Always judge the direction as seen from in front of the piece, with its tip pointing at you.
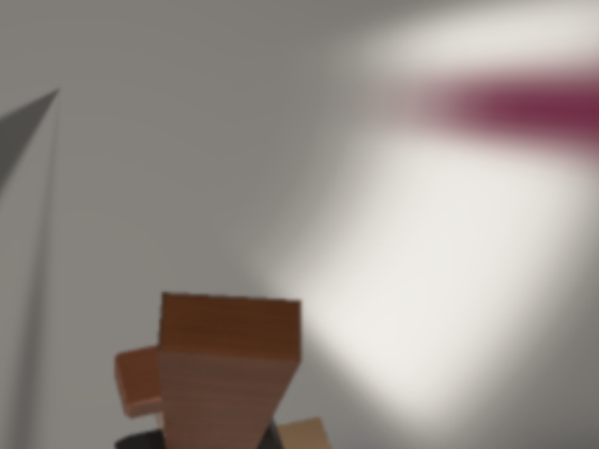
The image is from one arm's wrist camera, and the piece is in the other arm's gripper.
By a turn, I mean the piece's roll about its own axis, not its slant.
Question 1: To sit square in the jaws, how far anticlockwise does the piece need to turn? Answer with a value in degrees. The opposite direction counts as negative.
+18
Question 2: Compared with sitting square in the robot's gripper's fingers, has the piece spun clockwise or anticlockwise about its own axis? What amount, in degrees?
clockwise, 18°
